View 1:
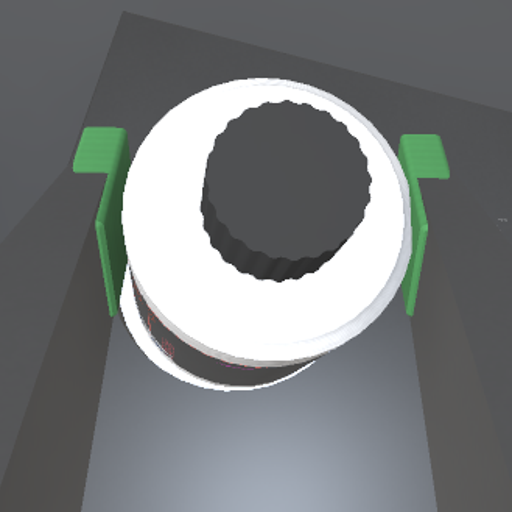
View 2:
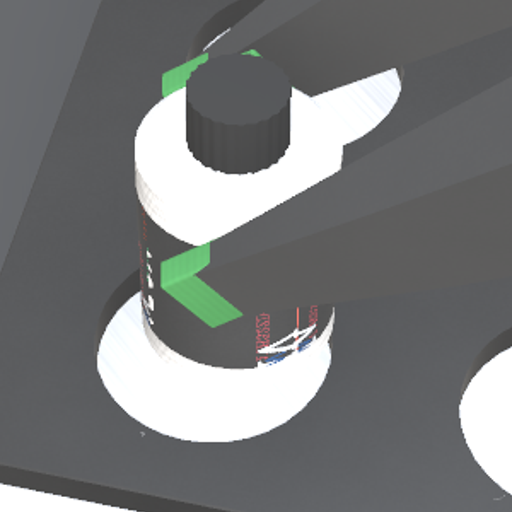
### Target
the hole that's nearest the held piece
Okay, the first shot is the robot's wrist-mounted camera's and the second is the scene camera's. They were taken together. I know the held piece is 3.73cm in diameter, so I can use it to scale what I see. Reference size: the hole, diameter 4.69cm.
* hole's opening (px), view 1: x=236, y=265
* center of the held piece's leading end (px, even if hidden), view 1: x=239, y=284
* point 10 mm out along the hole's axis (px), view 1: x=235, y=252
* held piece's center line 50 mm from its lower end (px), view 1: x=277, y=206
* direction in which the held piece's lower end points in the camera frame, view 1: [-0.22, 0.25, 0.94]
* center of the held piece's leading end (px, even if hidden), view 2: x=238, y=320
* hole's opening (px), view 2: x=213, y=341
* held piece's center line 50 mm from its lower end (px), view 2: x=238, y=134
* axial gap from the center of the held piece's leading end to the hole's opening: 5.6 mm
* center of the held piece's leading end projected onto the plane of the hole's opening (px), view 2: x=238, y=337
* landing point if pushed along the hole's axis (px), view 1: x=240, y=290
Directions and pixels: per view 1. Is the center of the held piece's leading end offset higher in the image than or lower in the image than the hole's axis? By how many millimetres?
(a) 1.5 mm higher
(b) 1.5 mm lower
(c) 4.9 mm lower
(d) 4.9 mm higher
c
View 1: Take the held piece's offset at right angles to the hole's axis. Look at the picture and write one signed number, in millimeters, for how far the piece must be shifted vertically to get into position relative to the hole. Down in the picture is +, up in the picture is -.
-4.9 mm
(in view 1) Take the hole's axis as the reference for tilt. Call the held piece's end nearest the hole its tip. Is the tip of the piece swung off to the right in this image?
No.
